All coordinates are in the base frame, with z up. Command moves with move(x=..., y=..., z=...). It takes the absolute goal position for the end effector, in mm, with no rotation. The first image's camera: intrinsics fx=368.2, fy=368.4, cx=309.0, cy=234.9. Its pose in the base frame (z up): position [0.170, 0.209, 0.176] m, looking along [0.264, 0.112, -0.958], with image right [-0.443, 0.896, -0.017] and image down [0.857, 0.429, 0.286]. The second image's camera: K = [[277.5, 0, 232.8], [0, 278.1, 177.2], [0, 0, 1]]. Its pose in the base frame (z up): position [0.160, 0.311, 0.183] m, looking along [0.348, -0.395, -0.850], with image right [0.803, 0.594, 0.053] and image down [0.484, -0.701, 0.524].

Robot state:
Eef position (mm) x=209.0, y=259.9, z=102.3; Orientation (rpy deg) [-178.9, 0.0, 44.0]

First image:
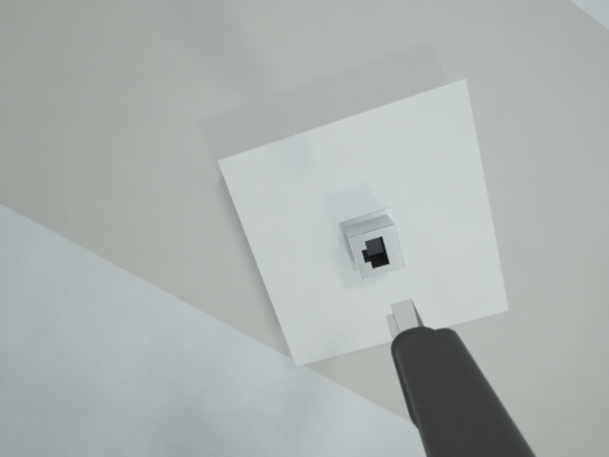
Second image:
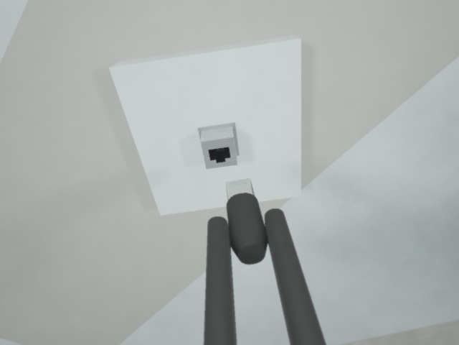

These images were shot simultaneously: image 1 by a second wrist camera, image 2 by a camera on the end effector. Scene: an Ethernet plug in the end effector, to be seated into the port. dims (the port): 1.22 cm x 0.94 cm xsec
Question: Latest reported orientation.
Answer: [-178.9, 0.0, 44.0]
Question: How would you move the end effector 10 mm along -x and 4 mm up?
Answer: move(x=199.0, y=259.9, z=106.3)
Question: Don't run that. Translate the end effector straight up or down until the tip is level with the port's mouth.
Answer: move(x=209.0, y=259.9, z=65.9)
